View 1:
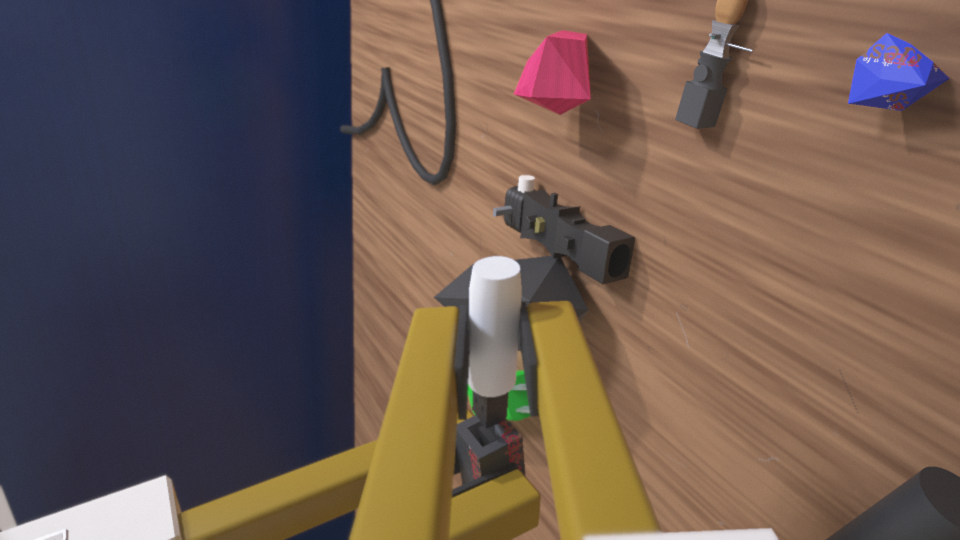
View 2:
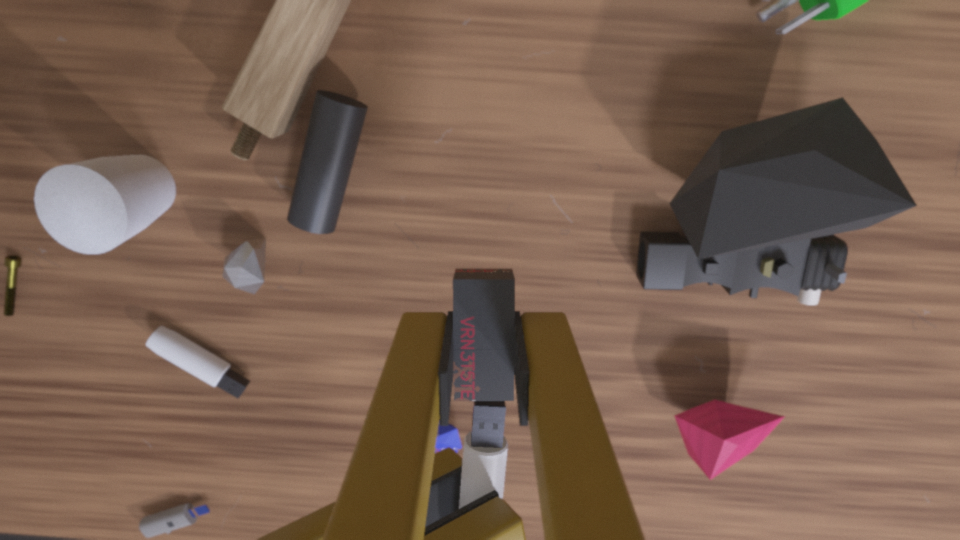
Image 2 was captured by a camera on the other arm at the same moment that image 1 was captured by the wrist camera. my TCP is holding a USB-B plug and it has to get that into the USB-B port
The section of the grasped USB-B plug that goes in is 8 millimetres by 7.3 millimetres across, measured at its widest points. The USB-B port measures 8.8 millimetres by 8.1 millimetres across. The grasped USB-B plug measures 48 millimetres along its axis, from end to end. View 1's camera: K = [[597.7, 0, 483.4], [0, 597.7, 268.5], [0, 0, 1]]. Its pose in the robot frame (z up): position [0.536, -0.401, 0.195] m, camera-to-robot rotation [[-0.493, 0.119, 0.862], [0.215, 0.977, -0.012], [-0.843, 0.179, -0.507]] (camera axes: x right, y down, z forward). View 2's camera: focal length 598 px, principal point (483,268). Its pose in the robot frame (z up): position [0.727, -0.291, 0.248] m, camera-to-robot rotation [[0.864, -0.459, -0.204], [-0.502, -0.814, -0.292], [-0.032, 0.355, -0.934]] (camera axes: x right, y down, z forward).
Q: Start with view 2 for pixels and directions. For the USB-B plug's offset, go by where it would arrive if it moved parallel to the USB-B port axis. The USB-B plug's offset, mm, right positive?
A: 1.5 mm

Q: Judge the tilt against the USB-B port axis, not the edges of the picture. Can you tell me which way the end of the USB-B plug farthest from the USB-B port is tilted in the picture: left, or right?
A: Left

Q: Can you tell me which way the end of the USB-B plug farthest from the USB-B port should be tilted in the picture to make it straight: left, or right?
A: Right

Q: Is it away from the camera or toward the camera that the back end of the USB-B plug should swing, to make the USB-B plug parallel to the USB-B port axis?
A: Toward

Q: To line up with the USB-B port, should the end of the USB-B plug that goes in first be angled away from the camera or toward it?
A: away

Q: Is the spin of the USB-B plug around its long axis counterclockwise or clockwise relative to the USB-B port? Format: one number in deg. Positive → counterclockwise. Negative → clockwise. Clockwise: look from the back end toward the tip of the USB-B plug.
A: -2.1

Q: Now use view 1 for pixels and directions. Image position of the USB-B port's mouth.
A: (487,430)

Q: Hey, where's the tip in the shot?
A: (490,415)

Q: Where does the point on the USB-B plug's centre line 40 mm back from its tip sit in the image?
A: (495,294)

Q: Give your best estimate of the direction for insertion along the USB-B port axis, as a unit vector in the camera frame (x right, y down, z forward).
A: [0.09, 0.86, 0.50]

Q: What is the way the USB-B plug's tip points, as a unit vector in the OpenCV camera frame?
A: [-0.02, 0.85, 0.52]

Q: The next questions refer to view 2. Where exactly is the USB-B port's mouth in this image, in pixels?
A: (483,390)

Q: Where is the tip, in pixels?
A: (489,398)

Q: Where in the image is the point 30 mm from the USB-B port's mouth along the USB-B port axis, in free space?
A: (483,498)

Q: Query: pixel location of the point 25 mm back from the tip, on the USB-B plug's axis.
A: (482,482)

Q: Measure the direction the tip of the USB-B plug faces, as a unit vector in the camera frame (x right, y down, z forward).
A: [0.07, -0.96, -0.27]

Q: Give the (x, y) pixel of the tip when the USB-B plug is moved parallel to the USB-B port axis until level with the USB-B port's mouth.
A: (489,386)

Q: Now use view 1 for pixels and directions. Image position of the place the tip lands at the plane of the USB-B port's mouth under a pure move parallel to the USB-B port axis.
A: (491,424)

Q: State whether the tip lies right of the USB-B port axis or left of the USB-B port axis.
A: Right

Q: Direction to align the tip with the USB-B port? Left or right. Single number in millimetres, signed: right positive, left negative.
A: -1.4

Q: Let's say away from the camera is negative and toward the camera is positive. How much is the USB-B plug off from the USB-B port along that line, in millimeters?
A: -2.3 mm
